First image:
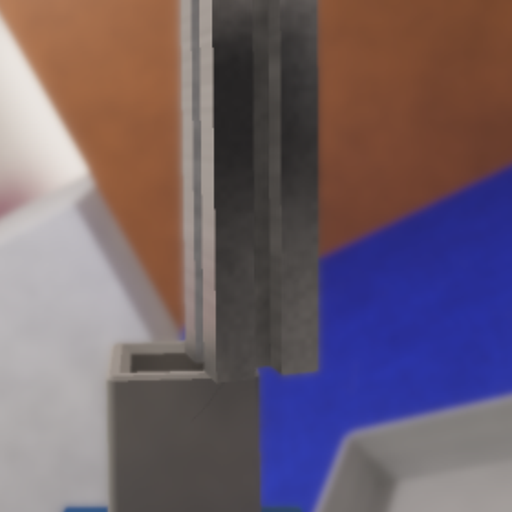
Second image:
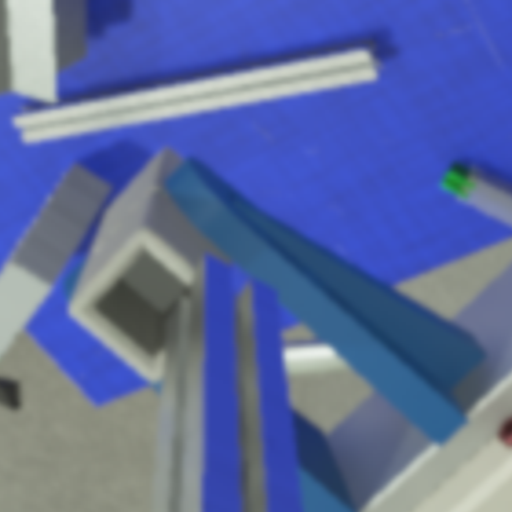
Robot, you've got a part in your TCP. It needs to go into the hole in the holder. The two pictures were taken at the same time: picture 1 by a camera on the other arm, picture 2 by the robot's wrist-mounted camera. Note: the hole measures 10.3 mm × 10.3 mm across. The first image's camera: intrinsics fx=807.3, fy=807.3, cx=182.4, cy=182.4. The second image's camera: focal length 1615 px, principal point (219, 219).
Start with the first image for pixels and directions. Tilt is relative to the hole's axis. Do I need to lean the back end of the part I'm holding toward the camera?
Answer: No.
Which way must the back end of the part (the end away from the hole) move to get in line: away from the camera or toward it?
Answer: Away from the camera
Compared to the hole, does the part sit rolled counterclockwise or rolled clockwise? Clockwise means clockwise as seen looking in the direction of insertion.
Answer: counterclockwise
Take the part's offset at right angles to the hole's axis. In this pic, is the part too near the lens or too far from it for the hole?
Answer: Too near
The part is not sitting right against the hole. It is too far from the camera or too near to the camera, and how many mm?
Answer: Too near to the camera, by 5.8 mm.
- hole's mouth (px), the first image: (179, 355)
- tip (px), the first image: (249, 362)
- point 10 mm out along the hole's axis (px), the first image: (178, 260)
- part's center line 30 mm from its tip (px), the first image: (246, 48)
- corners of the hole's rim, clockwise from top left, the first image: (130, 345), (224, 343), (235, 367), (129, 370)
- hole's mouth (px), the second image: (149, 306)
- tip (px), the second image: (221, 305)
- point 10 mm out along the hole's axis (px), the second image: (143, 332)
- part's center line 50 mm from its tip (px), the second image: (224, 479)
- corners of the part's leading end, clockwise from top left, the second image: (205, 252), (276, 289), (237, 356), (167, 320)
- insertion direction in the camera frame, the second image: [0.03, -0.25, 0.97]
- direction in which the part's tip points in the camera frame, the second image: [0.00, -0.28, 0.96]
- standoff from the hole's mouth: 0.8 mm
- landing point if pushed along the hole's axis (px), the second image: (222, 303)
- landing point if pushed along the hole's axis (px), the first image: (249, 370)
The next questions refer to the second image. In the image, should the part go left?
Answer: Yes
